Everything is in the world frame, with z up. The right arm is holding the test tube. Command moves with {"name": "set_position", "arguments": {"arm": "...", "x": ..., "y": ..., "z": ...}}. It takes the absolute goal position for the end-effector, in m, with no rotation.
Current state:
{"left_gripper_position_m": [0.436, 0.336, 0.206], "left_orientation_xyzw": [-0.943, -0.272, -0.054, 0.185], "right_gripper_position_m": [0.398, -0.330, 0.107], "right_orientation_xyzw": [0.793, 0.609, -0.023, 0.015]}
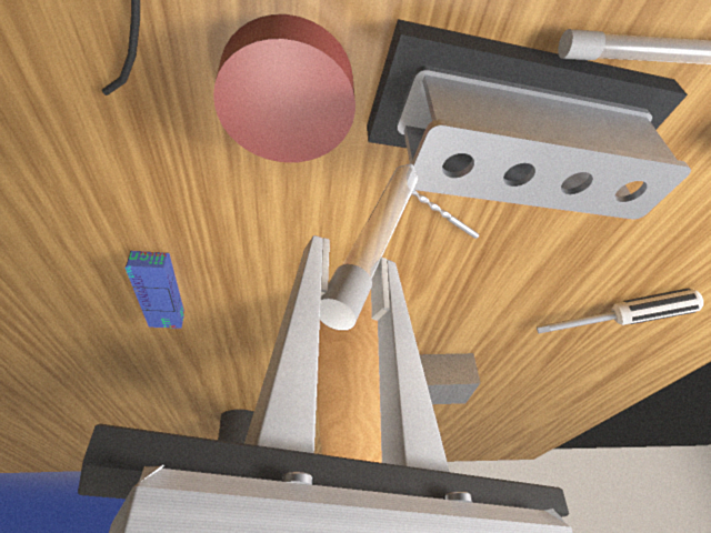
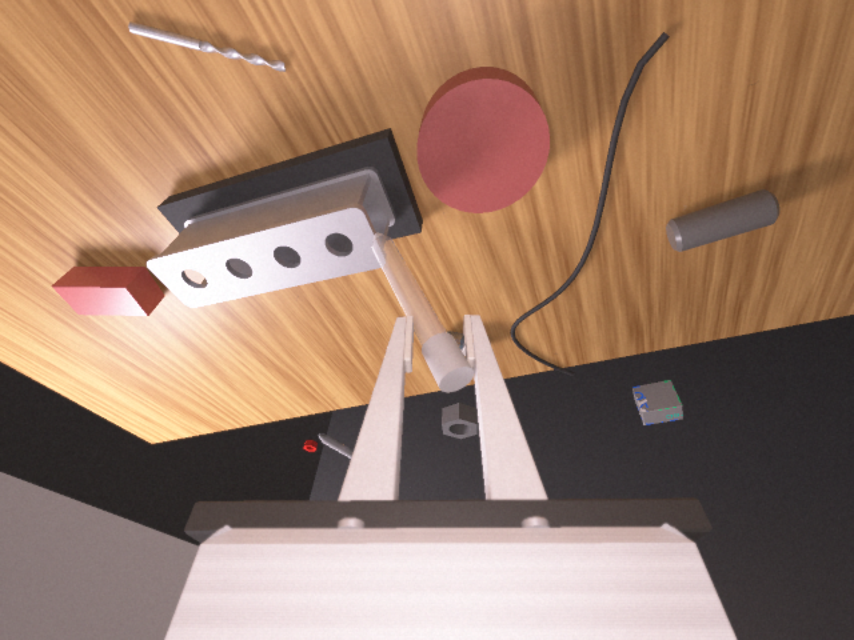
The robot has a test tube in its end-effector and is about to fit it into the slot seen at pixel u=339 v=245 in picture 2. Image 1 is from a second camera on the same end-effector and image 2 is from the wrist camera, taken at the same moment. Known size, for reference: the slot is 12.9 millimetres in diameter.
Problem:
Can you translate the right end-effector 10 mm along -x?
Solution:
{"name": "set_position", "arguments": {"arm": "right", "x": 0.388, "y": -0.330, "z": 0.107}}

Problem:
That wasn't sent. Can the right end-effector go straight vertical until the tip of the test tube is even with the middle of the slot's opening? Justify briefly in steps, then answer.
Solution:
Now at [0.398, -0.330, 0.107]
Move by [0.000, 0.000, -0.002]
x: 0.398 + 0.000 = 0.398
y: -0.330 + 0.000 = -0.330
z: 0.107 - 0.002 = 0.105
So: {"name": "set_position", "arguments": {"arm": "right", "x": 0.398, "y": -0.330, "z": 0.105}}
